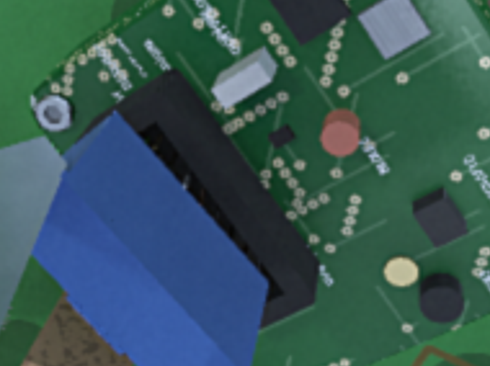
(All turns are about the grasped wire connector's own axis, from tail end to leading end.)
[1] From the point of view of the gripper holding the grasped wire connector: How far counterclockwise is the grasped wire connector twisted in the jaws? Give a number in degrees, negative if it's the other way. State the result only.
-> +5
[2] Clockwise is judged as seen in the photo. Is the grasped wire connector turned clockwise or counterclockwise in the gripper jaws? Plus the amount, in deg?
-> 5° counterclockwise
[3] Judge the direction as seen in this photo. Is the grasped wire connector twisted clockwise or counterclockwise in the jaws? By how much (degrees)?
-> 5° counterclockwise
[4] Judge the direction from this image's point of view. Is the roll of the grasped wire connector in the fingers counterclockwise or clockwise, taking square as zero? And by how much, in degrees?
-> 5° counterclockwise
